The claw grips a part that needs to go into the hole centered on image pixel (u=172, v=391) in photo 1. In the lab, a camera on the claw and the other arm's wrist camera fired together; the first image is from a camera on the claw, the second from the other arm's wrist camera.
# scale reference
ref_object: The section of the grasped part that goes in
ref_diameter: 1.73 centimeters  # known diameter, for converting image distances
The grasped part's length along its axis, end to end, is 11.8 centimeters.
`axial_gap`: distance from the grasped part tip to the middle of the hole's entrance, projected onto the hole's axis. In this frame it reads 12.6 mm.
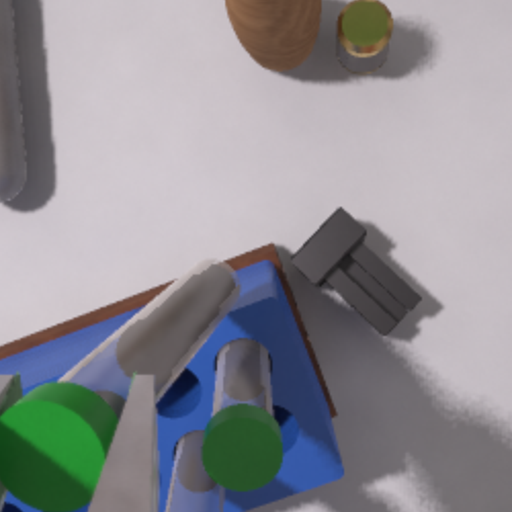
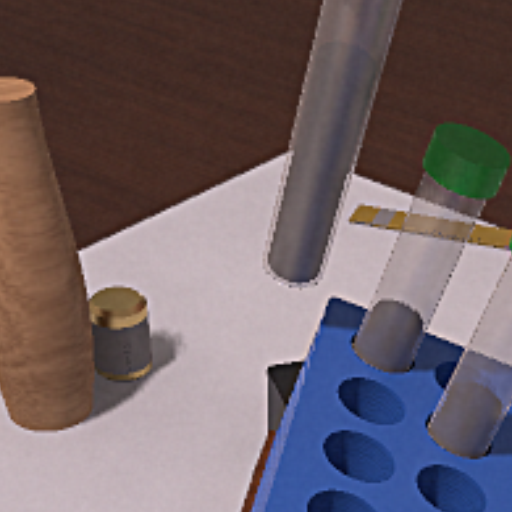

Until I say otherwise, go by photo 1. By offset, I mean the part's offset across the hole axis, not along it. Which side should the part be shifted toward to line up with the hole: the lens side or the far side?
the far side

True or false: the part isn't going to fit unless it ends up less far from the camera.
False

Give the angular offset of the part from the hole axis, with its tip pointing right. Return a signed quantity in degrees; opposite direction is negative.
+11.1

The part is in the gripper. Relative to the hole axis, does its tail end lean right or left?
Left
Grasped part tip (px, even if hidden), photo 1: [213, 285]
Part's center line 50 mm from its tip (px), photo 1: [165, 335]
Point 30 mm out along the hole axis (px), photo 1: [163, 429]
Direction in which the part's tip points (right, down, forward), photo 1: [0.20, -0.29, 0.94]
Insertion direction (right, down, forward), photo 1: [0.00, -0.30, 0.95]
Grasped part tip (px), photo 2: [292, 268]
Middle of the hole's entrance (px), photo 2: [372, 401]
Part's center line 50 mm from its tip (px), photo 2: [332, 114]
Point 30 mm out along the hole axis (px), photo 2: [412, 310]
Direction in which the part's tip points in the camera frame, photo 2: [-0.26, 0.59, 0.77]
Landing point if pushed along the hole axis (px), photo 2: [279, 305]
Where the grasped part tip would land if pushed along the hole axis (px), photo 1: [215, 276]

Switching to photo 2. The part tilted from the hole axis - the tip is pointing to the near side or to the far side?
Far side

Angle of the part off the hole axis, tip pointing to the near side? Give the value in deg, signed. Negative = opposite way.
-10.8
